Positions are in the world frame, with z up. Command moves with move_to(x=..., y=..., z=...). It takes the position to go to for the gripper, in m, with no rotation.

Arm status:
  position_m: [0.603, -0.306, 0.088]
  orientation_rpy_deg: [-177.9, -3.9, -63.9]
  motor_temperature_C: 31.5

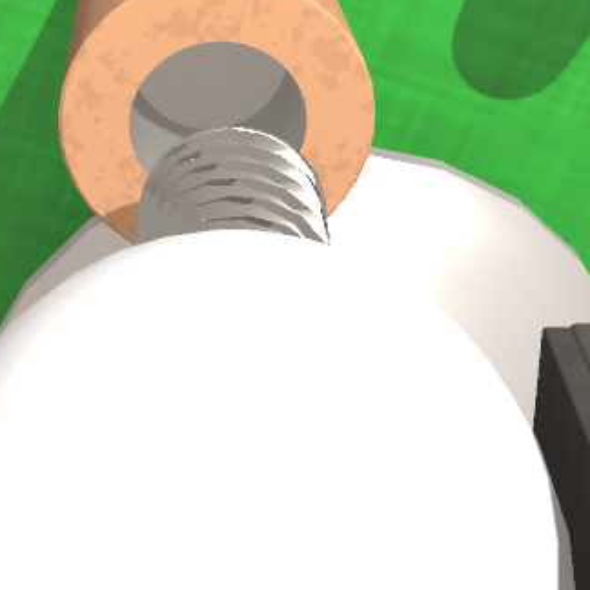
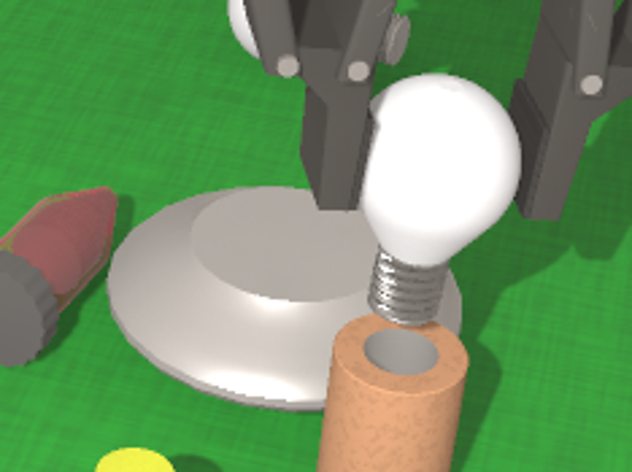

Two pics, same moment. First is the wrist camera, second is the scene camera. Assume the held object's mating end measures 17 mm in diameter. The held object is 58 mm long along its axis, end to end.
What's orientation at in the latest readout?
[-177.9, -3.9, -63.9]

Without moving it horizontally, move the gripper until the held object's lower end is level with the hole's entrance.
move_to(x=0.603, y=-0.306, z=0.077)
